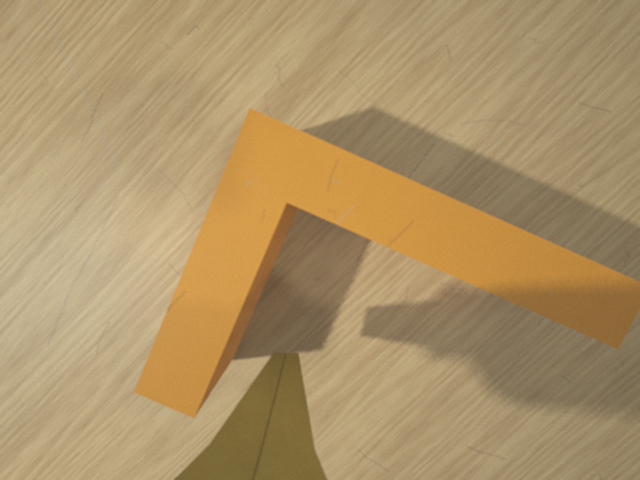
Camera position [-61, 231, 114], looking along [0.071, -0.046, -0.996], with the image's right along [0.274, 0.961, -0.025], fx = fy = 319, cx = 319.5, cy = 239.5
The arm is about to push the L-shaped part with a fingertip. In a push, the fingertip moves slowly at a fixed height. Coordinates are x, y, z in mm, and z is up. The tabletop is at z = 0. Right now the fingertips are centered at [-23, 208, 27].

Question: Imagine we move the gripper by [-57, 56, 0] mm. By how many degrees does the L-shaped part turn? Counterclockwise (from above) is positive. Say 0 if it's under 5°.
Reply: 0

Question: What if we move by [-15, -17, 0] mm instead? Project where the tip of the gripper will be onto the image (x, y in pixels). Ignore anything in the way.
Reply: [213, 332]

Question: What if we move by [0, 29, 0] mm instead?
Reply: [385, 340]
